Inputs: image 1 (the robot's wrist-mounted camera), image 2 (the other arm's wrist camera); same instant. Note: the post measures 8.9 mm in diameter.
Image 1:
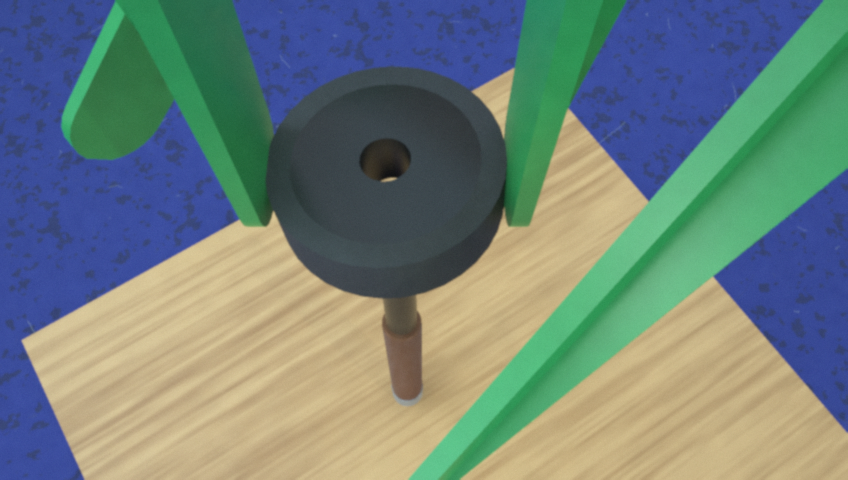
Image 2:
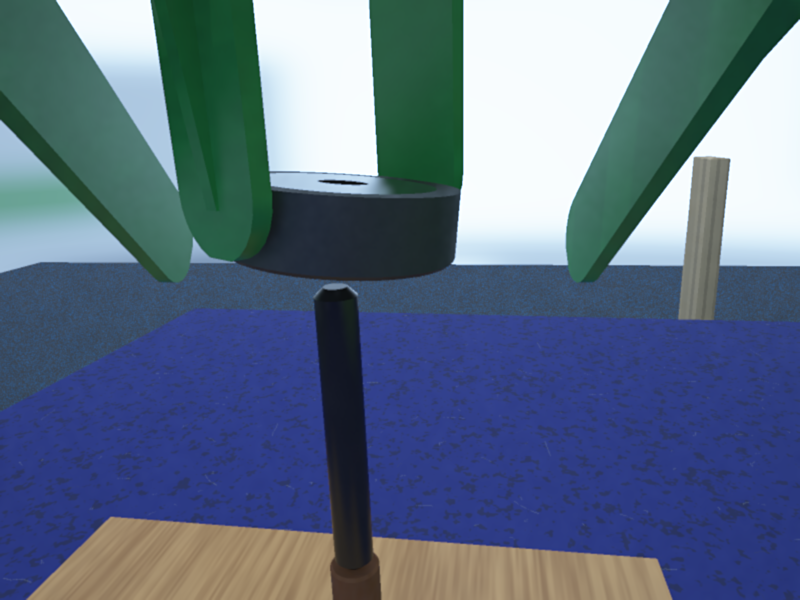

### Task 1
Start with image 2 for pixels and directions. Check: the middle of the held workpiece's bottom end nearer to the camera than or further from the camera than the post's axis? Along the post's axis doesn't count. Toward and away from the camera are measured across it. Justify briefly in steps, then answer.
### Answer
Image 2: lower end at [340, 252], post at [334, 286]
Image 1: lower end at [392, 198], post at [393, 224]
Let g be the gap along the axis, d the offset away from image 2's camera, and s the offset to the right in image 2
s ≈ 1.5 mm
In image 2 it looks 6.5 mm out along the axis: 0.97 g + 0.24 d = 6.5
In image 1 it looks 5.2 mm out along the axis: 0.42 g - 0.63 d + 0.65 s = 5.2
Solving: g = 7.2 mm, d = -1.9 mm
Final answer: nearer

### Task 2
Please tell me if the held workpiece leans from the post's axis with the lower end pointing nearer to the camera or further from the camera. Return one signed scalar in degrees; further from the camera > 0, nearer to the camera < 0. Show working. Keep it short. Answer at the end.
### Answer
If it were straight, the held workpiece would be seen about 79° from end-on
It's seen about 78° from end-on
Its top leans 79 - 78 = 1° nearer to the camera, so its lower end points further from the camera
Final answer: +1

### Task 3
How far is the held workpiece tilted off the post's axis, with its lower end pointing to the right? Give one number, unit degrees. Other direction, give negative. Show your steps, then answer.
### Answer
Lower end at [340, 252]
10 mm back along its center line: [342, 200]
If it were straight, that would be at [336, 200]
The difference has a component of 5.4 px to the right
At about 5.28 px/mm, that's 5.4 / 5.28 = 1.0 mm
Its top leans asin(1.0 / 10) = 6° that way, so its lower end points to the left
Final answer: -6

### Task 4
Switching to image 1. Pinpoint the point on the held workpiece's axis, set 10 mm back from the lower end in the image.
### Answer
[387, 170]

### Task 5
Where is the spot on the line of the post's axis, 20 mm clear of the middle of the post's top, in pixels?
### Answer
[389, 177]

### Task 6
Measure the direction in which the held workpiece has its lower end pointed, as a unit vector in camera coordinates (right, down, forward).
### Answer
[0.06, 0.48, 0.87]

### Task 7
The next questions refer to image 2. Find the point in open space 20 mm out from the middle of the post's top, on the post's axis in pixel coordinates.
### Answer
[327, 185]

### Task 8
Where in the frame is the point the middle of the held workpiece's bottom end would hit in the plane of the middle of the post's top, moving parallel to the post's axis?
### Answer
[342, 288]

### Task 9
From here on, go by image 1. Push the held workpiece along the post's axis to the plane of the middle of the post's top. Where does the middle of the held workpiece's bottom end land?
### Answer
[393, 213]

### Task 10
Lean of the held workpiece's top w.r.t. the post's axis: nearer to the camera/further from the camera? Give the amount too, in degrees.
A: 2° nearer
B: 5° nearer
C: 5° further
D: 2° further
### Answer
C
